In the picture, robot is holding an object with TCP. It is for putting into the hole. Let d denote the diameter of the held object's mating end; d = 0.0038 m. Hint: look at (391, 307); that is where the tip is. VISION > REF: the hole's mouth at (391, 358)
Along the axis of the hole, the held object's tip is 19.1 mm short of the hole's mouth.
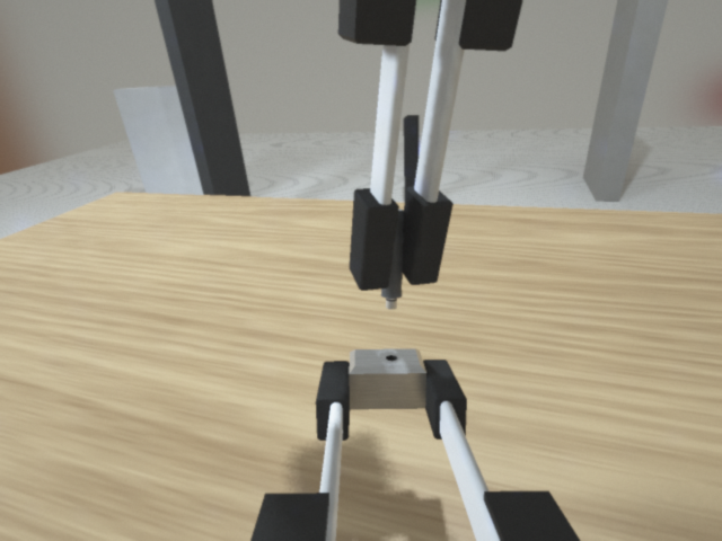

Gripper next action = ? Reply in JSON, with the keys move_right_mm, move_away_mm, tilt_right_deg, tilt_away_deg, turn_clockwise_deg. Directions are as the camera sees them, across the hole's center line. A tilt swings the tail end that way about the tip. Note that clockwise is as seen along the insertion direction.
{"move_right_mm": 0.2, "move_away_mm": -0.1, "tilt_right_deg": 0, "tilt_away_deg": -2, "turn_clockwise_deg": 0}
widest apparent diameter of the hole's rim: 12 px
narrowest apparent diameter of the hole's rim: 6 px
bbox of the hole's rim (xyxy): [385, 355, 397, 360]
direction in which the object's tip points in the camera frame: [0.01, 0.97, 0.24]
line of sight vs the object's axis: 71°
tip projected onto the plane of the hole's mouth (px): (391, 357)
